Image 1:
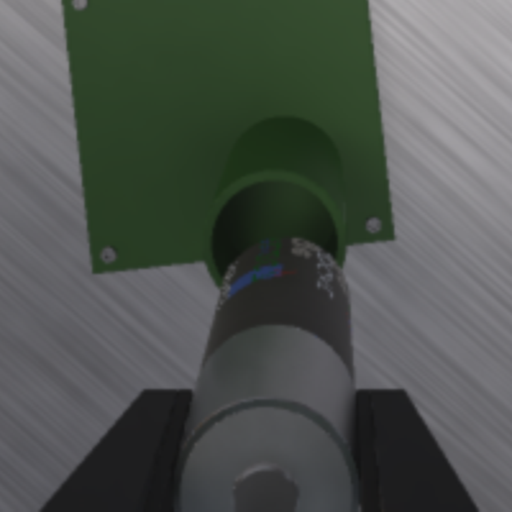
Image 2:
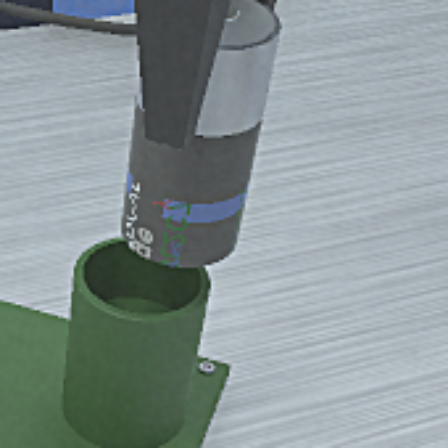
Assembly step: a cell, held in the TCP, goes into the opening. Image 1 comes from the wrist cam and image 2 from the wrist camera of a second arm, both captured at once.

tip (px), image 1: (285, 301)
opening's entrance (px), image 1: (274, 243)
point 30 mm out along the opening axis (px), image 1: (263, 319)
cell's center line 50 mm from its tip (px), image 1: (265, 494)
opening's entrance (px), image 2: (142, 276)
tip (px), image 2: (178, 233)
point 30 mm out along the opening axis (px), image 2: (158, 161)
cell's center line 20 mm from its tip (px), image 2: (191, 153)
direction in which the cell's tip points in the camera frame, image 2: [-0.07, 0.71, 0.70]
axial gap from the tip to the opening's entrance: 12.3 mm
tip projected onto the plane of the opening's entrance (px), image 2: (171, 277)
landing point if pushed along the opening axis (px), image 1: (287, 271)

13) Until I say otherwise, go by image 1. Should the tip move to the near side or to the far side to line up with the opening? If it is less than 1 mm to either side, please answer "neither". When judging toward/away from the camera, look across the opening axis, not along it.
near side

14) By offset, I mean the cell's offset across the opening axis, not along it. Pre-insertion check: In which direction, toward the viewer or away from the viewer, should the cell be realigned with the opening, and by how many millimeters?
Toward the viewer, 5.7 mm

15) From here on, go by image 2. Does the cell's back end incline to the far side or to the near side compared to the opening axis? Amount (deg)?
0°
